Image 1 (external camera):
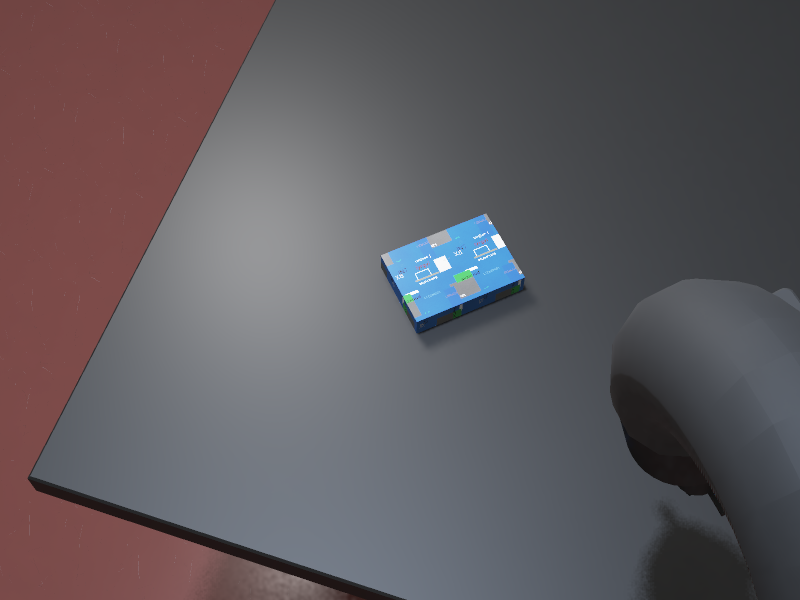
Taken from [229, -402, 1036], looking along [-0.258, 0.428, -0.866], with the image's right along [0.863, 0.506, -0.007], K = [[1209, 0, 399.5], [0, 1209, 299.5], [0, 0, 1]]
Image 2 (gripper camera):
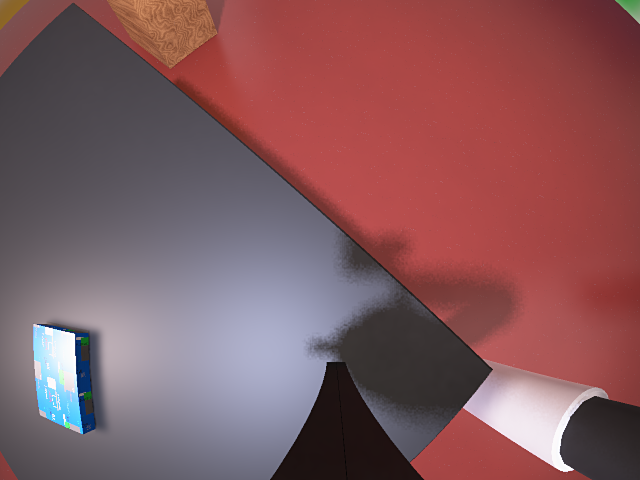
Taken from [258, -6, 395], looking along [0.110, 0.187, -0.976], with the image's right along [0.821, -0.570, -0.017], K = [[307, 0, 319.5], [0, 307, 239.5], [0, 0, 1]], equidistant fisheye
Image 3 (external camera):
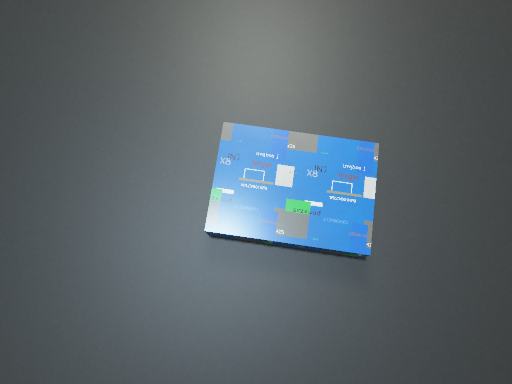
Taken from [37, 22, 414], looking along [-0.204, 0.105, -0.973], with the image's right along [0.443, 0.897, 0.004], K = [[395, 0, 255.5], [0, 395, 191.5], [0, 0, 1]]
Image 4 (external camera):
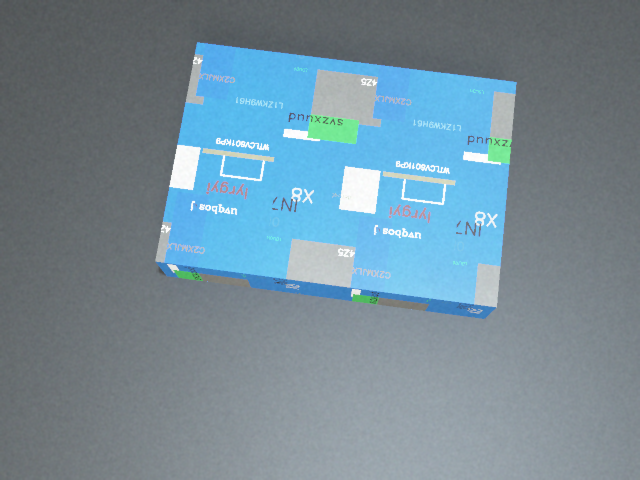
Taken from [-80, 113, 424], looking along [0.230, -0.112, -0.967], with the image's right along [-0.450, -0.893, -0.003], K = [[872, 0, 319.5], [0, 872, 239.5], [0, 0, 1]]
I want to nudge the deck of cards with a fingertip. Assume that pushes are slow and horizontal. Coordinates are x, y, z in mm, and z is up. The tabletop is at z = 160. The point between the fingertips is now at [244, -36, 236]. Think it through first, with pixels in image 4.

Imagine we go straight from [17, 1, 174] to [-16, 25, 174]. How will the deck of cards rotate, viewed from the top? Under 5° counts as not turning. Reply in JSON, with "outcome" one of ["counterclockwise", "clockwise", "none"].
Center of mass: [340, 180]
Path: [499, 25] to [488, 144]
Looking along the push, its line passes 44 mm left of the center of mass.
Pushing on the left turns it clockwise.
Answer: {"outcome": "clockwise"}
